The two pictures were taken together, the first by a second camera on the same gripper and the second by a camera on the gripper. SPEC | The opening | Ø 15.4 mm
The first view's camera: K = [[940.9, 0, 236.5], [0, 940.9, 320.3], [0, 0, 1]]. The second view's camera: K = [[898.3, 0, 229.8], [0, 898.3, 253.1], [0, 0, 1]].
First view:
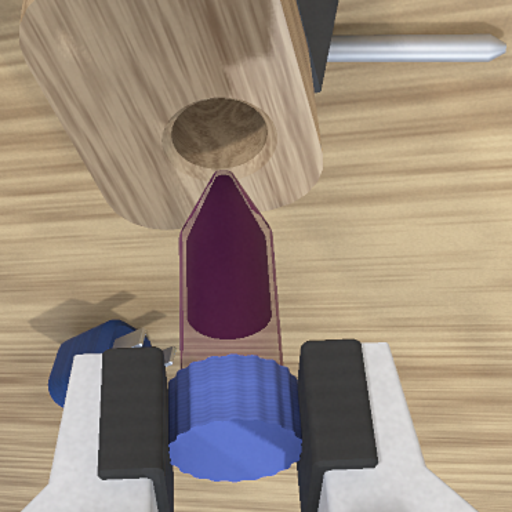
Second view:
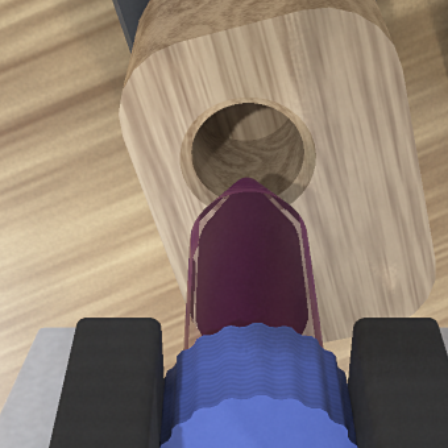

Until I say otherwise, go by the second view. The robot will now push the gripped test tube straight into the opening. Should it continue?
Yes. It's lined up and straight, so push it straight in.

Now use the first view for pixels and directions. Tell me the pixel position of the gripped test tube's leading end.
(223, 177)

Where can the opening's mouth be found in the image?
(219, 141)

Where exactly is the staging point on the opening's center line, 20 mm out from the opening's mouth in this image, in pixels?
(224, 238)

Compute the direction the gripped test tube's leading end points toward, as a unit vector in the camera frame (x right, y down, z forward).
[-0.04, -0.82, 0.57]

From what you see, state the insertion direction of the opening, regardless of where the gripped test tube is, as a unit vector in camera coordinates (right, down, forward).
[-0.05, -0.82, 0.57]

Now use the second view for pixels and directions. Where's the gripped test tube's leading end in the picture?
(246, 189)

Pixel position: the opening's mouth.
(247, 160)

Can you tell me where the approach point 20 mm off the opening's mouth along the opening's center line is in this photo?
(250, 241)

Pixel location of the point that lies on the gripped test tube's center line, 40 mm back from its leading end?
(255, 410)

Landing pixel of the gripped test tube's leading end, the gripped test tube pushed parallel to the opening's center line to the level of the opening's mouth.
(245, 160)

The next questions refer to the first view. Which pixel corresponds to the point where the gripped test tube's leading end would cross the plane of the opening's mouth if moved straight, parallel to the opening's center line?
(221, 141)
